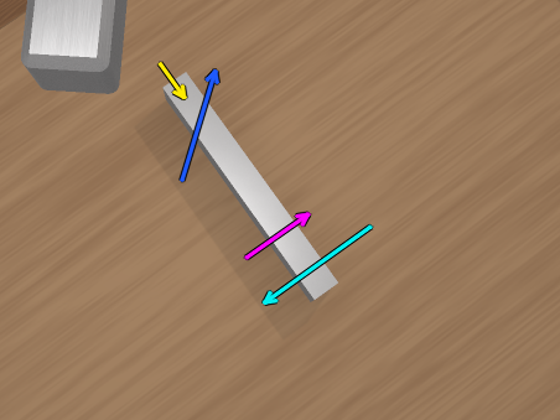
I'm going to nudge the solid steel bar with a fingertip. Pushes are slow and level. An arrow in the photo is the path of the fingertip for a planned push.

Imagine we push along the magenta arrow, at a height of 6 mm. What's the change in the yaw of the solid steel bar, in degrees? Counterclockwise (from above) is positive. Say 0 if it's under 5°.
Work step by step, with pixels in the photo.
The push goes from (246, 257) to (307, 214).
In the photo, it goes mostly right.
The center of mass is at (248, 187).
The push's line passes below the center of mass.
Pushing right, below the center of mass, turns it counterclockwise.
Answer: 28
